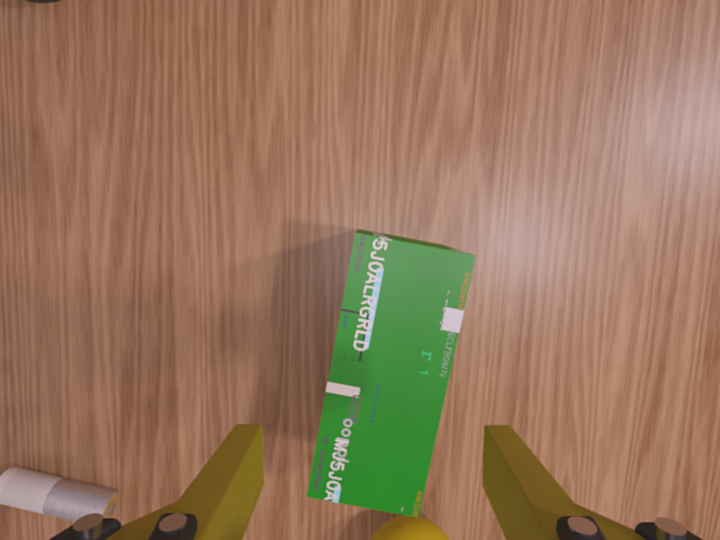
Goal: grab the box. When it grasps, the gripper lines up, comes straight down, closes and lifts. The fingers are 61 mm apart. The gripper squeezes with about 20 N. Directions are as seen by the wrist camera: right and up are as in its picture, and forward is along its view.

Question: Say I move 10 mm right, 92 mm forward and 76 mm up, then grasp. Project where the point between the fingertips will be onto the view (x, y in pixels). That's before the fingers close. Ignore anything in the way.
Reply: [386, 220]

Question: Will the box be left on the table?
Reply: Yes

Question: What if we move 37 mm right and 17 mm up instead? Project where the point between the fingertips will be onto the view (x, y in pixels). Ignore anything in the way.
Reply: [506, 394]

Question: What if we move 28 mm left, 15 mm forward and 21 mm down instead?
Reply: [282, 501]

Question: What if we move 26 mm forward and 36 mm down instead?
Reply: [370, 528]

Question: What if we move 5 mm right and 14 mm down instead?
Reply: [389, 506]
